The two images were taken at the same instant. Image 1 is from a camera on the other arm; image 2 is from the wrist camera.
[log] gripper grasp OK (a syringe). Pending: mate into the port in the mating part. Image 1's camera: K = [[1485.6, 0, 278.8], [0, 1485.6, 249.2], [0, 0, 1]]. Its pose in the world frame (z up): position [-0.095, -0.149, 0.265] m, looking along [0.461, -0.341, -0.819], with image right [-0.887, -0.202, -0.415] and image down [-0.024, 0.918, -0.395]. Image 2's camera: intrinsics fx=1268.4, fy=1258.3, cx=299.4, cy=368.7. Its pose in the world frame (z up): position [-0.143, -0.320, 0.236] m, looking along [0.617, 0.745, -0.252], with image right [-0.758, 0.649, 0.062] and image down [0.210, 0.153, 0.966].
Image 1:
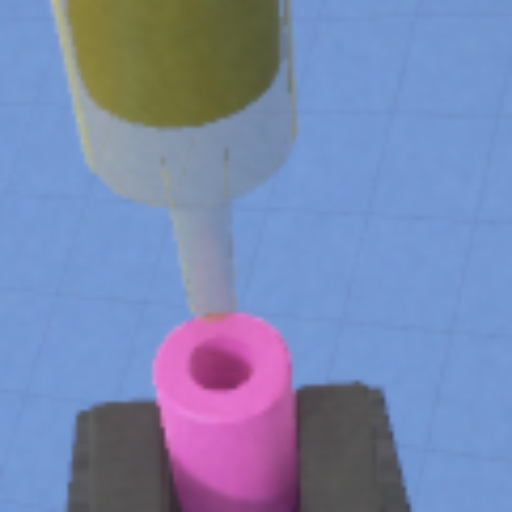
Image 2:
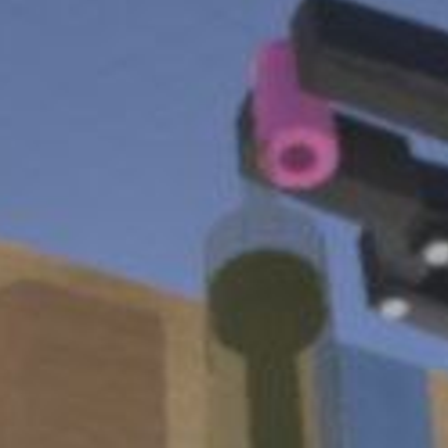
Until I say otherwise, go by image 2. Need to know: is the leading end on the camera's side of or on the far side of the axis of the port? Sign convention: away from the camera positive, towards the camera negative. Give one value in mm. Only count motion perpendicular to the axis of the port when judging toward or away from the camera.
-2.8
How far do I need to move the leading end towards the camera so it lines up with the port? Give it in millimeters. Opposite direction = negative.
-2.8
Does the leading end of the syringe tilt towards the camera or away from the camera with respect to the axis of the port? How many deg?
0 degrees
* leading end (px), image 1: [213, 304]
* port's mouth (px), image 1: [221, 363]
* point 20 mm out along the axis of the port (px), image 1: [200, 207]
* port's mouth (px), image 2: [298, 159]
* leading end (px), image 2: [257, 148]
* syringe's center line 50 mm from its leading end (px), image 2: [274, 408]
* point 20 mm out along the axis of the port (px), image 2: [306, 251]
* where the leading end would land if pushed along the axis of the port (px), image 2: [257, 147]
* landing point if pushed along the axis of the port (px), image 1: [213, 305]
